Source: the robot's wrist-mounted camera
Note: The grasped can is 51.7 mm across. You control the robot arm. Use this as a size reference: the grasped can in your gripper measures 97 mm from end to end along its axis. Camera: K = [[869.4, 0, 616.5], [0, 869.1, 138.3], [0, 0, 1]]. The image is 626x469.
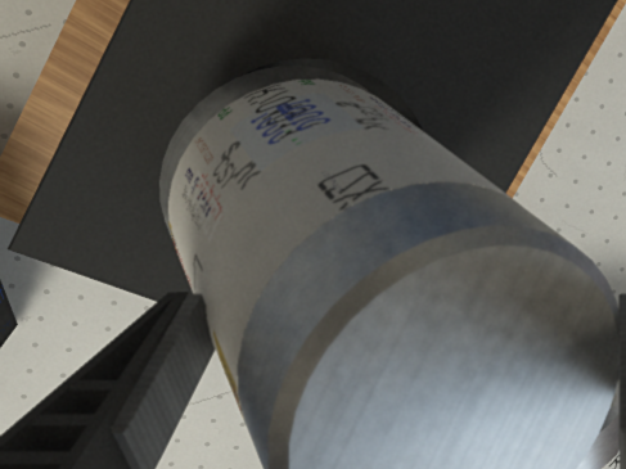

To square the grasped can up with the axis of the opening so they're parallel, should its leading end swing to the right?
yes

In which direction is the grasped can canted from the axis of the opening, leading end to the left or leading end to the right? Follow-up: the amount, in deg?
left, 18°

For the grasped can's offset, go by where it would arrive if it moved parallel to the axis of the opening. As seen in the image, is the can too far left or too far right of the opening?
Too far left

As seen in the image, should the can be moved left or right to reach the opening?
Right
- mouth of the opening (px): [312, 171]
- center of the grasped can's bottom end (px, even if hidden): [288, 177]
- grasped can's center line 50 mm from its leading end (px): [360, 268]
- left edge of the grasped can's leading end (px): [170, 167]
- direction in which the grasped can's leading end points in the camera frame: [-0.55, -0.29, 0.78]
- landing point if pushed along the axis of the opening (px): [291, 164]
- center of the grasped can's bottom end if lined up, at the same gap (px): [310, 184]
